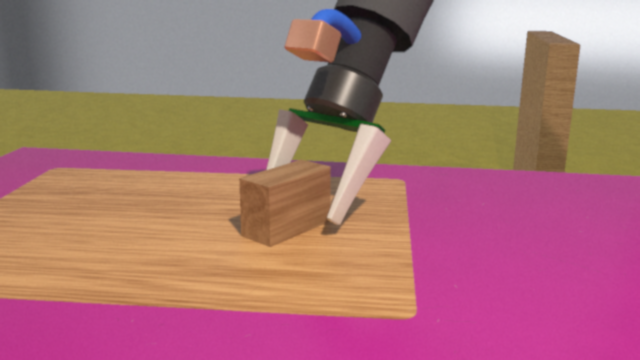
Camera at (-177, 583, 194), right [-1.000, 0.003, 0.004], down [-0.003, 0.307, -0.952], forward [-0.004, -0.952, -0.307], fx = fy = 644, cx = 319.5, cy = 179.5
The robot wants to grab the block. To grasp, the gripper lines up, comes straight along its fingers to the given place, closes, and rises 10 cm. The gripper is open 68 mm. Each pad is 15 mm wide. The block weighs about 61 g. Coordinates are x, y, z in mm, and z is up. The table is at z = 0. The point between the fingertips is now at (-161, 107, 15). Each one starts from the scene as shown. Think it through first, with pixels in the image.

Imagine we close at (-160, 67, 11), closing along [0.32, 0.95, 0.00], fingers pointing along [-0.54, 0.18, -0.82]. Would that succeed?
Open fingertips: (282, 212) and (310, 186)
Their height above the table: 11 mm
Way in: a finger hits the block at (269, 181).
Answer: No.

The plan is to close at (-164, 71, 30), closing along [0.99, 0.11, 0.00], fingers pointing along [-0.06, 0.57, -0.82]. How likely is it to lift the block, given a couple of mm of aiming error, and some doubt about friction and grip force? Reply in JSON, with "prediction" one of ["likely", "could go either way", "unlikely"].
Open fingertips: (261, 180) and (342, 177)
Their height above the table: 30 mm
Way in: clear.
The fingers overlap it by 8 mm from their tips.
They meet a corner or a slope.
That's too steep for friction to hold.
Answer: {"prediction": "unlikely"}

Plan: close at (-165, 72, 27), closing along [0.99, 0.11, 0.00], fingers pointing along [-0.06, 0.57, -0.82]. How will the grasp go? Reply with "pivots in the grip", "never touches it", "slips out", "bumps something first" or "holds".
Open fingertips: (262, 183) and (343, 180)
Their height above the table: 27 mm
Way in: clear.
The fingers overlap it by 11 mm from their tips.
They meet a corner or a slope.
That's too steep for friction to hold.
Answer: slips out

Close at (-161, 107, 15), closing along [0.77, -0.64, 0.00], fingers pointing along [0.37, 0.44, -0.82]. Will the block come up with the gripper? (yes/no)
Open fingertips: (266, 201) and (330, 221)
Their height above the table: 15 mm
Way in: clear.
The fingers overlap it by 43 mm from their tips.
Width at the pads: 32 mm
Once gripped, the pads press on it head-on.
Weight: about 61 g
Center of mass: (286, 201)
The pads can hold that.
Answer: yes

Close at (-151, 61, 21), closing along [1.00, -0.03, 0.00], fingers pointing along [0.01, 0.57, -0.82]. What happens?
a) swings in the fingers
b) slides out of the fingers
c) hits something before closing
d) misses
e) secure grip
Open fingertips: (247, 184) and (326, 184)
Their height above the table: 21 mm
Way in: clear.
Between the pads: nothing. They close 6 mm to the side of it.
Answer: d
